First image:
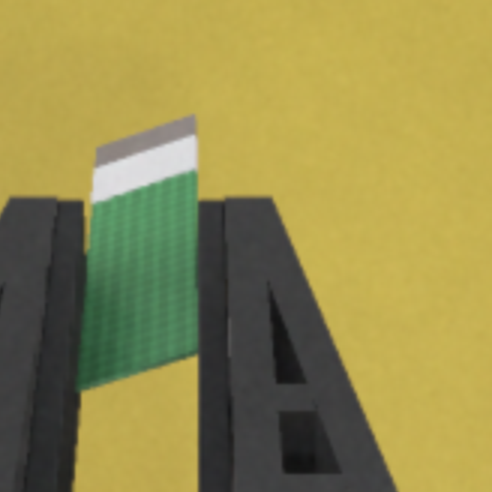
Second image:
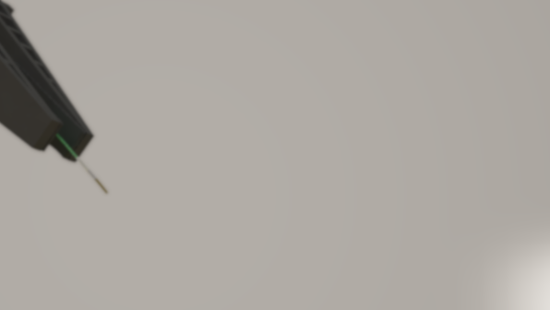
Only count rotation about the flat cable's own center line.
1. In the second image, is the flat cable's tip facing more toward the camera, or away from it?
toward

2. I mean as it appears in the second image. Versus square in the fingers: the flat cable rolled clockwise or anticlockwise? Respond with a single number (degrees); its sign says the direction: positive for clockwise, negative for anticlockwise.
20.8
